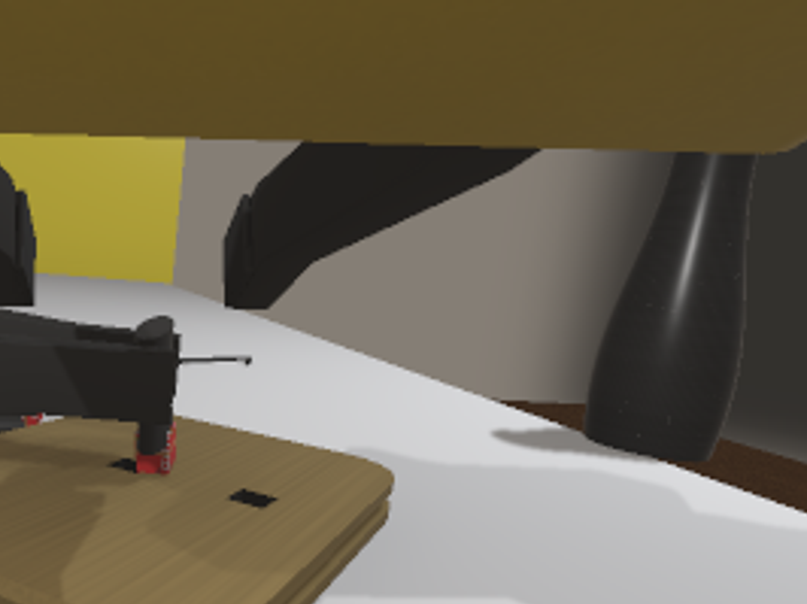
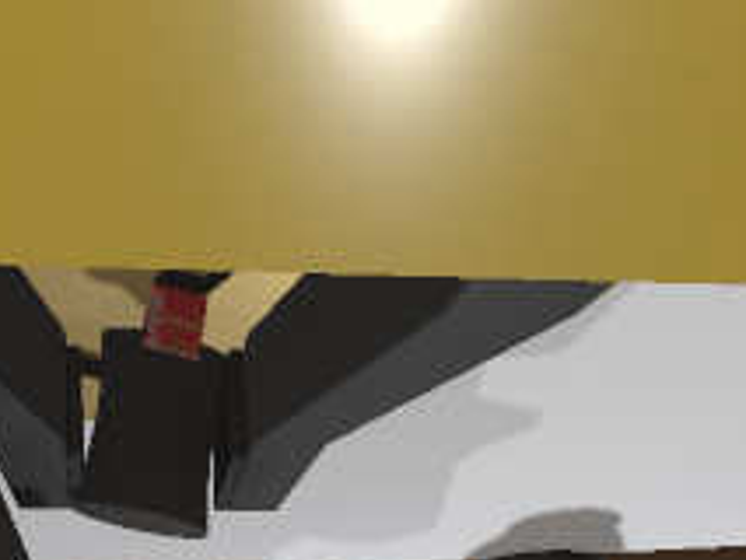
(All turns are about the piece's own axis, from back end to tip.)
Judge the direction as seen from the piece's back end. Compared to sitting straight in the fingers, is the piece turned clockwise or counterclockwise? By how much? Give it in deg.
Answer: clockwise, 8.8°

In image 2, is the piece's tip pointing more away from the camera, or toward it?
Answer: away

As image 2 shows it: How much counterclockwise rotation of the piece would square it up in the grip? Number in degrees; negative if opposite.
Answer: 8.8
